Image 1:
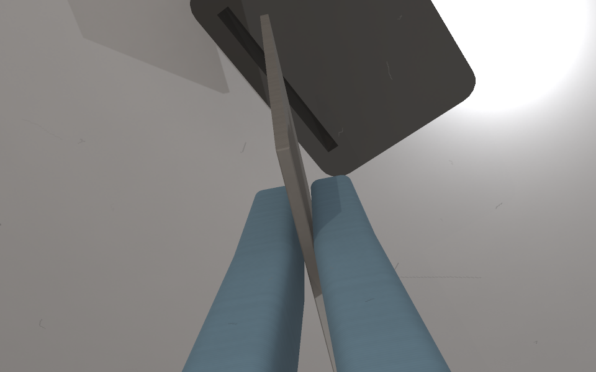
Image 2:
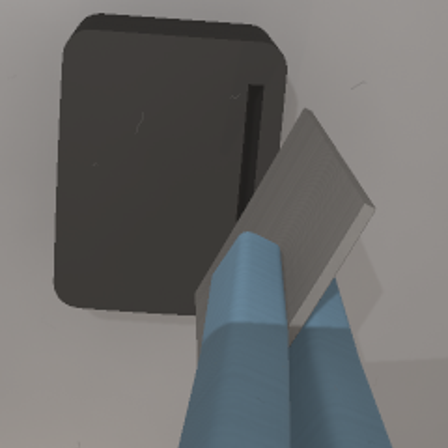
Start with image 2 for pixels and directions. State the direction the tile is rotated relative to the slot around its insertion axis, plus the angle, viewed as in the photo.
clockwise, 24°

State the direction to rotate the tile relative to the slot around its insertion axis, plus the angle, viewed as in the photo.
counterclockwise, 24°

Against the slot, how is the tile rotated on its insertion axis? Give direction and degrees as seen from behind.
Clockwise 24°

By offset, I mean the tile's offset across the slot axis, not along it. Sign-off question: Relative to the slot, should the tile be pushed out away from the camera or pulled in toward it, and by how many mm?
Out away from the camera, 1.1 mm

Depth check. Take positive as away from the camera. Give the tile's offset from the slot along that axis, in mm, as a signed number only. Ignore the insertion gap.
-1.1

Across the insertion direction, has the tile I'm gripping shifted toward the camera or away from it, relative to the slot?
It has shifted toward the camera.
